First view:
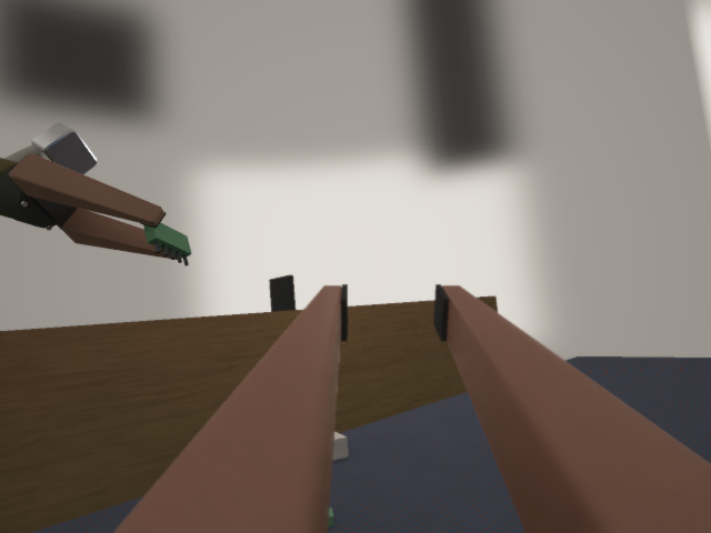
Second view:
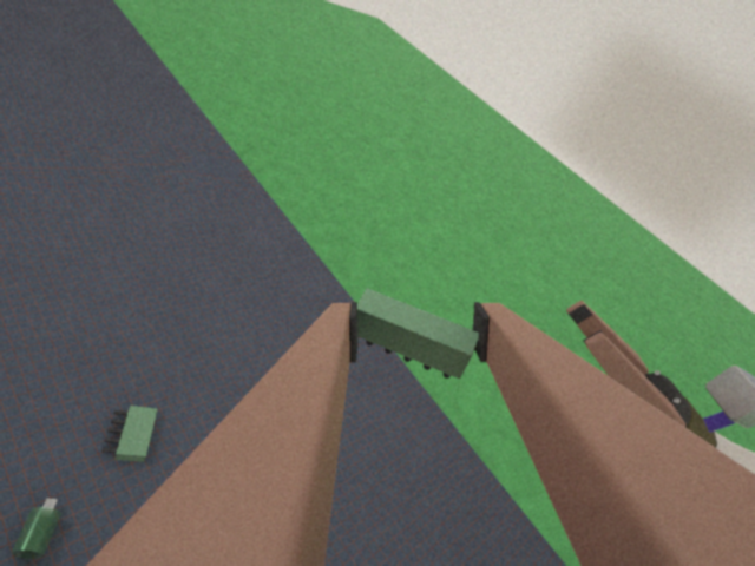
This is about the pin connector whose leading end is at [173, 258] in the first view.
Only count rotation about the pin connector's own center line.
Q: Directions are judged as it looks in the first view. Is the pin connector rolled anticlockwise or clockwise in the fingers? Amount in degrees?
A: Anticlockwise, 23°
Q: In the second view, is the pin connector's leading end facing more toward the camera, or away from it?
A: Away
